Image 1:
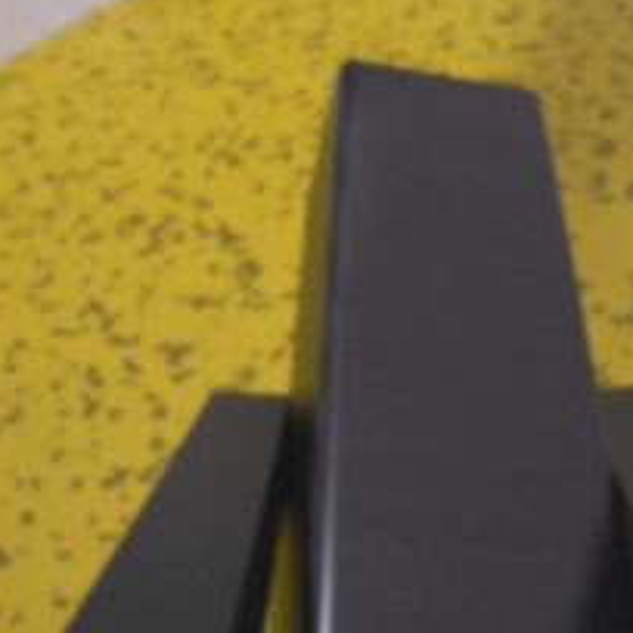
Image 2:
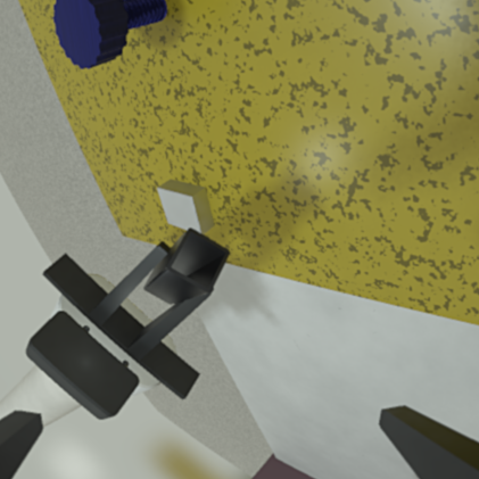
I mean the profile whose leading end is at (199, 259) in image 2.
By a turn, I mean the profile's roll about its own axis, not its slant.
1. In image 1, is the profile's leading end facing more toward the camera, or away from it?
away
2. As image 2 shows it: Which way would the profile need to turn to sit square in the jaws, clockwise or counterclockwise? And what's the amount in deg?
clockwise, 12.8 deg
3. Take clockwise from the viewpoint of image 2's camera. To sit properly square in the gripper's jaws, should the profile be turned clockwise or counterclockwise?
clockwise
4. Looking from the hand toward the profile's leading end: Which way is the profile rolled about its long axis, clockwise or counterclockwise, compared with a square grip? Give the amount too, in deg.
clockwise, 12.8 deg
